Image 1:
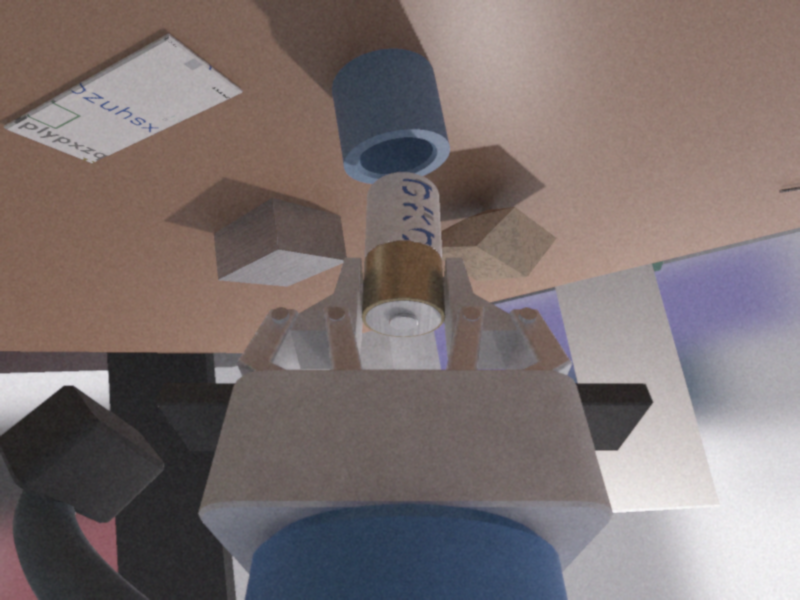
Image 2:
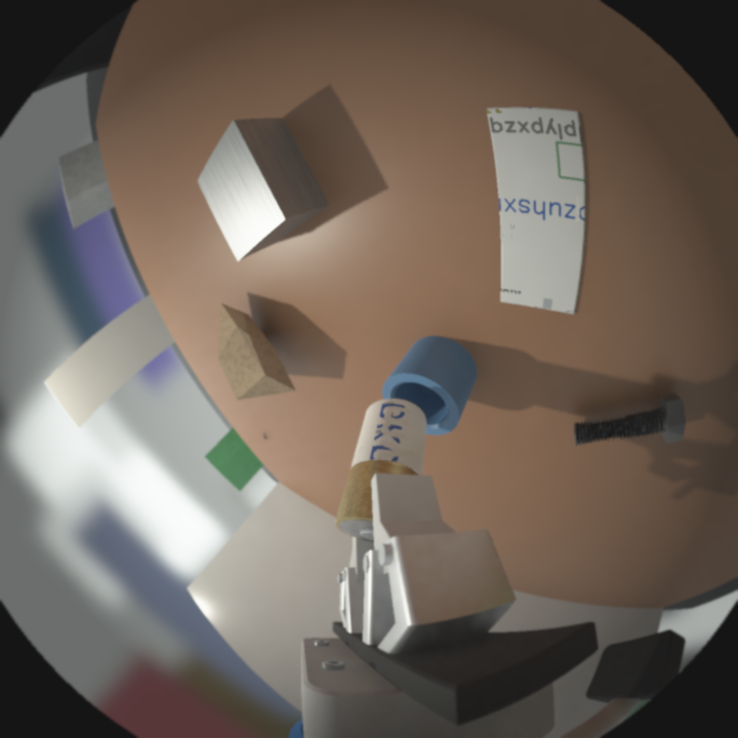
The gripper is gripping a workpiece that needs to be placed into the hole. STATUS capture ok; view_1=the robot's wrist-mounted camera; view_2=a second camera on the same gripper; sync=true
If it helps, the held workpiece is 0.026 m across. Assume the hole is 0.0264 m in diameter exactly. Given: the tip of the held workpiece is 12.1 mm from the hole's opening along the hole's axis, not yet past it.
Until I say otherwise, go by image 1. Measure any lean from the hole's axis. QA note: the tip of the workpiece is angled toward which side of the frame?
Right

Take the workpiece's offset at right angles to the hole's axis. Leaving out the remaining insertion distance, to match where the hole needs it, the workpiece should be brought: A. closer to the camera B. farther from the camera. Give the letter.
A

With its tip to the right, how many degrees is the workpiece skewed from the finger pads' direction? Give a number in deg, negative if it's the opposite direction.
0

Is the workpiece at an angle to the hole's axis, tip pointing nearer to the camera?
No

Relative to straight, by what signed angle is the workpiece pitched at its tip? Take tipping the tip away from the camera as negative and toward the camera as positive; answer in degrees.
-20°

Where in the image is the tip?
(402, 197)

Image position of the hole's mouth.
(397, 159)

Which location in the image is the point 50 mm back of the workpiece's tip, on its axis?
(403, 319)

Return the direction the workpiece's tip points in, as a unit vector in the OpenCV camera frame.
[0.00, -0.86, 0.50]

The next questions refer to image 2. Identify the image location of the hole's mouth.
(419, 406)

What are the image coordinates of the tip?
(395, 419)

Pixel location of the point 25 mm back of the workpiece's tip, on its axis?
(387, 469)

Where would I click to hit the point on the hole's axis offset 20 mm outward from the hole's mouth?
(398, 440)

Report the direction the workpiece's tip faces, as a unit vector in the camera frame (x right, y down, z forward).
[0.19, -0.61, 0.77]

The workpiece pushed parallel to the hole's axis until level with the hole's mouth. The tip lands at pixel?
(408, 400)

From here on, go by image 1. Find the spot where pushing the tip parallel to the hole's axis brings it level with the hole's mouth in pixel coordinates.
(397, 167)
